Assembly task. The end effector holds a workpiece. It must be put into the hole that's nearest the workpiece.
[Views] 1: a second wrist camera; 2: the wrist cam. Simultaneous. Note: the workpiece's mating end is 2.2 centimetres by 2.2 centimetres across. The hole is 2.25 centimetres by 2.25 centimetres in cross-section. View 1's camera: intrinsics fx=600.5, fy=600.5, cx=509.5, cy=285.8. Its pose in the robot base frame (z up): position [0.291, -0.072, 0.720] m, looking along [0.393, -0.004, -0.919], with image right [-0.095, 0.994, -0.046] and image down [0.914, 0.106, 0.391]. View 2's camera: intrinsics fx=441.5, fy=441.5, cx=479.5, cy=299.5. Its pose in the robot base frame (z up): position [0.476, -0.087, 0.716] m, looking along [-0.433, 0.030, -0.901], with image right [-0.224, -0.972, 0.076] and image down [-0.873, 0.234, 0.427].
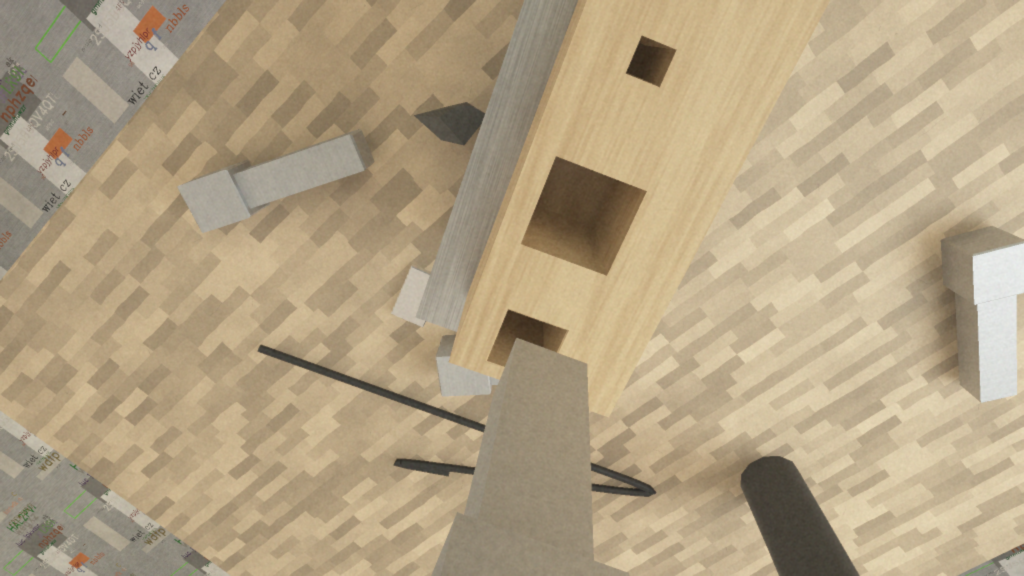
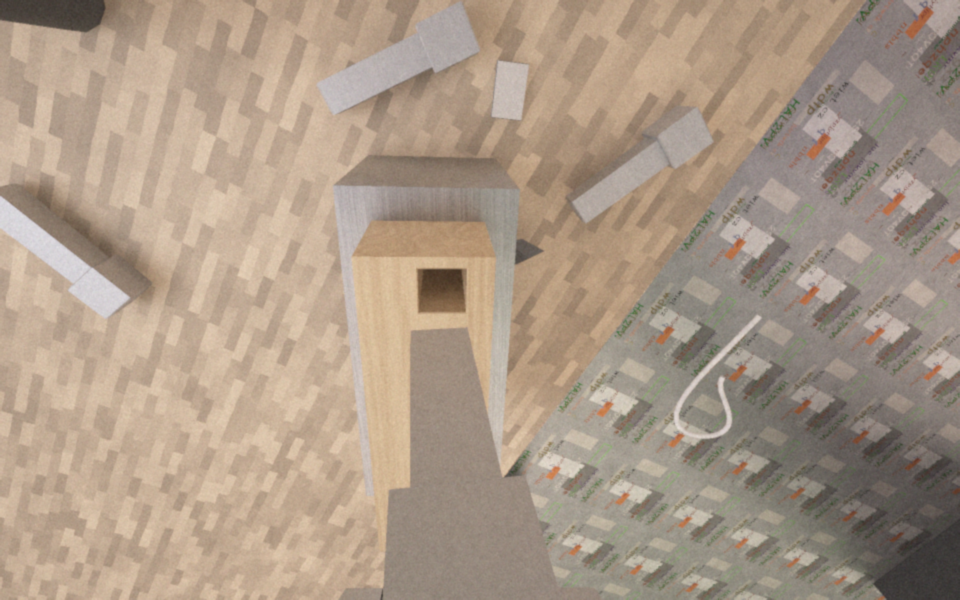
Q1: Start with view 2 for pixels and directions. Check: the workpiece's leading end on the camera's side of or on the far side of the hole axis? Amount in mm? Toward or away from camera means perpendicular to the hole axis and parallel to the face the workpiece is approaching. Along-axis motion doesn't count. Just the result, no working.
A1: Far side, 9.8 mm

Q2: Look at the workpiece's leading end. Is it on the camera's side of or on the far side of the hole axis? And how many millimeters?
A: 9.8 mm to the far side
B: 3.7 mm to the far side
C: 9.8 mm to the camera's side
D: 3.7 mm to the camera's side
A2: A

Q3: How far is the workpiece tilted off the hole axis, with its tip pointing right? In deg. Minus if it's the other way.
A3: -4

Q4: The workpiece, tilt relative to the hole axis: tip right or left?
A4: Left

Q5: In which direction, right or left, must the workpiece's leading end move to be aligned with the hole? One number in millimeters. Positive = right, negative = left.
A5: 1.0
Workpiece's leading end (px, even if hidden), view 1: [539, 379]
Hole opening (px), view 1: [526, 346]
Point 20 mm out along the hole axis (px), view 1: [525, 375]
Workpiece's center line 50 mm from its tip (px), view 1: [525, 492]
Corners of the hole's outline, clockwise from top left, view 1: [507, 309], [567, 330], [543, 381], [486, 361]
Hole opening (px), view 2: [442, 291]
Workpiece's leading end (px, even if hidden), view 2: [439, 351]
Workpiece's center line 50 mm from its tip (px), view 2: [449, 441]
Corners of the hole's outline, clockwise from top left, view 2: [417, 268], [467, 268], [466, 313], [418, 313]
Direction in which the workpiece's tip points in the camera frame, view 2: [-0.14, -0.43, 0.89]
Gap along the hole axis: 36.2 mm
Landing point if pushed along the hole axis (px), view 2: [440, 310]
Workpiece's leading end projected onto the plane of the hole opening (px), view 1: [539, 324]

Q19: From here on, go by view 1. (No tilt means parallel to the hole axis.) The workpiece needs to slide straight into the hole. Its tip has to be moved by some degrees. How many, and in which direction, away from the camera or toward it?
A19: 2 degrees, toward the camera.

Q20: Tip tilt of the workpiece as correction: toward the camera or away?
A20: As correction, the tip should be tilted 2° toward the camera.

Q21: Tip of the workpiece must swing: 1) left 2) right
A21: 1
